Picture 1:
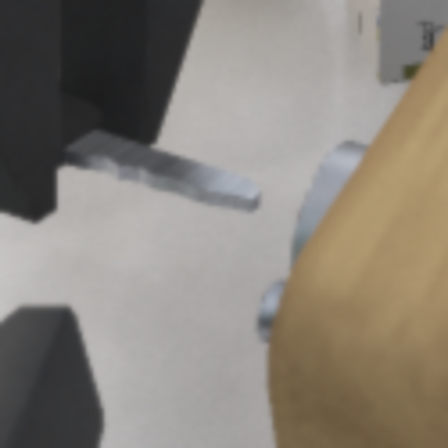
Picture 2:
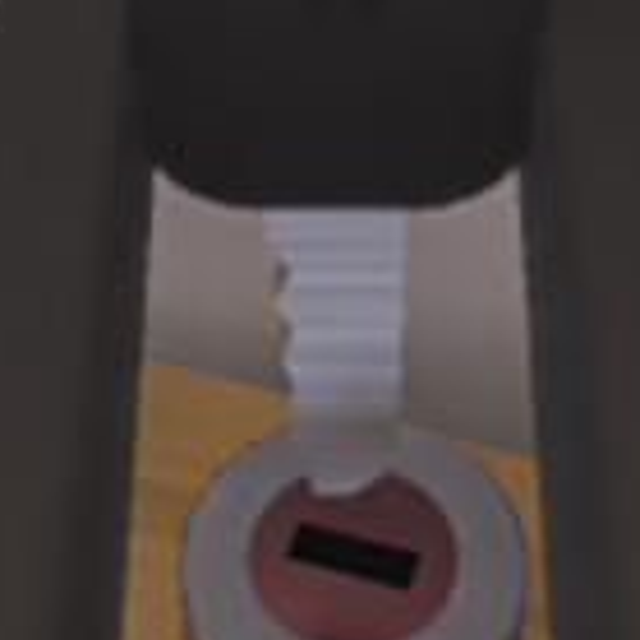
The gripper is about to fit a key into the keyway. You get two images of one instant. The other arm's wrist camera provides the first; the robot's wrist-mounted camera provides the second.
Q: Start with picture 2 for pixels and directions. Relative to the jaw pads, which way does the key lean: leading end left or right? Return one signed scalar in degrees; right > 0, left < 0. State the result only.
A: 0

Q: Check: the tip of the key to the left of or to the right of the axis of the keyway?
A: left

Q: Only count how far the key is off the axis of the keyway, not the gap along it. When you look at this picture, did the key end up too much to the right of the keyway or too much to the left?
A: left

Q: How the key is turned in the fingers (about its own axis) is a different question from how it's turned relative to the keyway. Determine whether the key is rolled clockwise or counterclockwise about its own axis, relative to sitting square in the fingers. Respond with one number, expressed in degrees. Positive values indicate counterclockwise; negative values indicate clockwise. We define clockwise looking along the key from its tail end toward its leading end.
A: 0

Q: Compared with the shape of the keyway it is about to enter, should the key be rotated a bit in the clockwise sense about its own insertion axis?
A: Yes

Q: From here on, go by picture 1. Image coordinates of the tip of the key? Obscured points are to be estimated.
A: (256, 202)

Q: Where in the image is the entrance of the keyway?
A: (326, 223)

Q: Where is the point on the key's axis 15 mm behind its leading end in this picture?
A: (153, 170)

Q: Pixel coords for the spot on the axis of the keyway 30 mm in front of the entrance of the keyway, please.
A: (121, 161)

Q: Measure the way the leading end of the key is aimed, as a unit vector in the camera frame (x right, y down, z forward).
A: [0.93, 0.30, -0.22]

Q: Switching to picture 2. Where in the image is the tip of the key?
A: (333, 479)

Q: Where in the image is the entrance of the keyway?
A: (353, 556)

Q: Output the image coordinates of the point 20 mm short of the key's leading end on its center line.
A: (334, 266)

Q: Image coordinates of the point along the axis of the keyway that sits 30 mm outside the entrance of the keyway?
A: (355, 246)

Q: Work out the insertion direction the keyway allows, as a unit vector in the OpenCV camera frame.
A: [0.00, 0.72, 0.69]

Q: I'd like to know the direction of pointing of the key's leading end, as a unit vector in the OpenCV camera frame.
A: [0.00, 0.72, 0.70]

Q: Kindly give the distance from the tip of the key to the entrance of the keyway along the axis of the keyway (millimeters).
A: 9.4 mm

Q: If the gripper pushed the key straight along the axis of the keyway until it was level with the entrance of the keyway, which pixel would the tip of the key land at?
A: (333, 566)

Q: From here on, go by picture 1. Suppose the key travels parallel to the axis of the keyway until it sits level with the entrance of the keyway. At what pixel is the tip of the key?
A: (322, 223)
